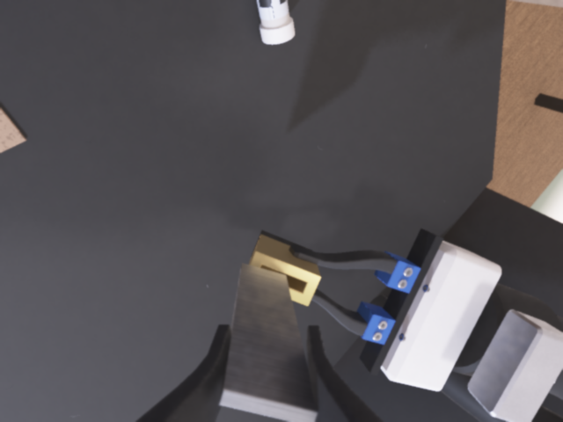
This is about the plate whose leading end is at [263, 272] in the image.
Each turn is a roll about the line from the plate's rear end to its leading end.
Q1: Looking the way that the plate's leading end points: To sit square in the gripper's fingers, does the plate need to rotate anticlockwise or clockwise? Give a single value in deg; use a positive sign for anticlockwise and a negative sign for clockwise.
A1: +17
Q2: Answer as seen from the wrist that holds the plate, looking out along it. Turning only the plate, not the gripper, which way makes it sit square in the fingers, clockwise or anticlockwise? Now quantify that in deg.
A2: 17° anticlockwise
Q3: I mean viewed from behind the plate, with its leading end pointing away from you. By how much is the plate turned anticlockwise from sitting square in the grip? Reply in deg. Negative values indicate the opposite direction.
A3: -17
